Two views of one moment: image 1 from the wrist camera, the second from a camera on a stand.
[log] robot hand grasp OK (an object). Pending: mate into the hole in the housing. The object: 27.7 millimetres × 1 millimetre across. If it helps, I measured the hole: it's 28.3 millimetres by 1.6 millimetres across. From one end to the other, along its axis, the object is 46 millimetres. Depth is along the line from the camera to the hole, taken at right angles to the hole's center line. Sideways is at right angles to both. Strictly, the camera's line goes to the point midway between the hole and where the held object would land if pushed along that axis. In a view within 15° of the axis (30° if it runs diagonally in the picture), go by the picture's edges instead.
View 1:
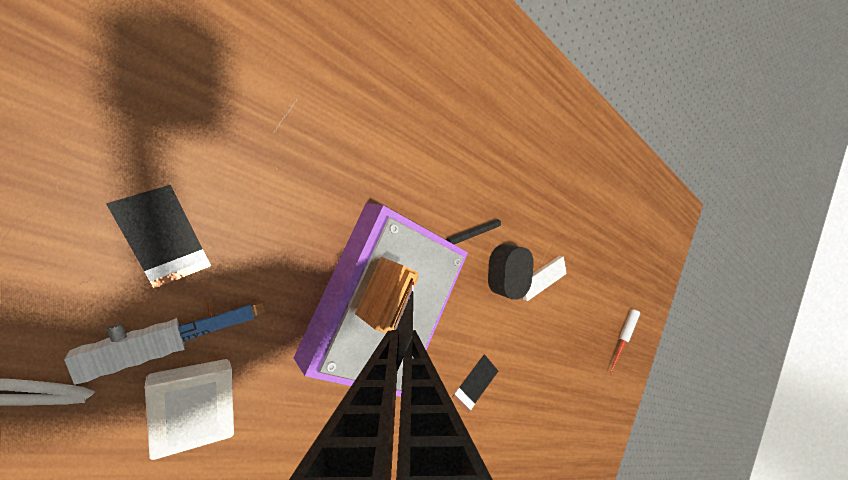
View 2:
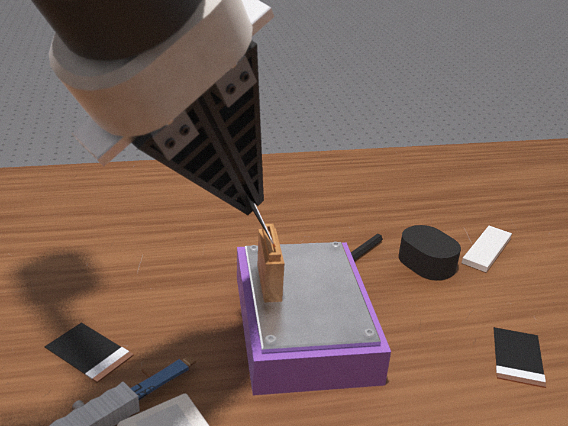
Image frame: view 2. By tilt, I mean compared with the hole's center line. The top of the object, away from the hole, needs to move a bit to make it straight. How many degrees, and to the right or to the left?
17° to the right
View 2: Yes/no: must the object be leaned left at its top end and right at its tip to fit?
no
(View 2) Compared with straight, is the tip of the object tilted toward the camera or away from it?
The tip is tilted 29° away from the camera.
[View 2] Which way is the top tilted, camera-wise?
Toward the camera.
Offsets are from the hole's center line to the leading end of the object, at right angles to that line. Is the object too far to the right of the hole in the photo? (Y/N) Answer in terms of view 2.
N
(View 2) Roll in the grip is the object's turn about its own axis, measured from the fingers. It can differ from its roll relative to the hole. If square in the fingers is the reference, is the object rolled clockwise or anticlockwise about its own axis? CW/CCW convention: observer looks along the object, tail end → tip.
clockwise
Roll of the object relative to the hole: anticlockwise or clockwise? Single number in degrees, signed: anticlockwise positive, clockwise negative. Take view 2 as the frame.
11
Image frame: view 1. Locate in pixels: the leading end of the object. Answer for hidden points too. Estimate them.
[403, 303]
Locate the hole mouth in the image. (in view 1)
[401, 302]
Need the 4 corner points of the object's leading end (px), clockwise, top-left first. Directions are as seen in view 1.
[412, 281], [413, 282], [396, 325], [394, 324]
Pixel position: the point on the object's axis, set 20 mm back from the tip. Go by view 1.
[402, 325]
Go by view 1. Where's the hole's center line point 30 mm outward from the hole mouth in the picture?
[433, 320]
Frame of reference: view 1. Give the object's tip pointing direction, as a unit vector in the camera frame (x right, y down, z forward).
[-0.02, -0.36, 0.93]
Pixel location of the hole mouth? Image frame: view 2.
[271, 238]
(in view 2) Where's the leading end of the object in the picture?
[266, 228]
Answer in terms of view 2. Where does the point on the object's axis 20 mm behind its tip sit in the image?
[256, 212]
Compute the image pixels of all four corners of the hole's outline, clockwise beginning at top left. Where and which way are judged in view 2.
[267, 225], [269, 225], [275, 252], [273, 252]
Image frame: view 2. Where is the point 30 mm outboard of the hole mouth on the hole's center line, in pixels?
[273, 194]
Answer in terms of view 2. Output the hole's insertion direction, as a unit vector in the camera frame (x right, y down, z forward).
[-0.05, 0.86, 0.51]
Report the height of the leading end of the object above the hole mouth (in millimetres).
6.7
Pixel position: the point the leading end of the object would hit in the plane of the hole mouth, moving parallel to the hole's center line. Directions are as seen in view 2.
[266, 238]
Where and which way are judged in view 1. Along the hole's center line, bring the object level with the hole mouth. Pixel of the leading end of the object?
[397, 300]
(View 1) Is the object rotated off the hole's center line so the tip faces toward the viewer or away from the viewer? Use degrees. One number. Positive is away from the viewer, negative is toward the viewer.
20
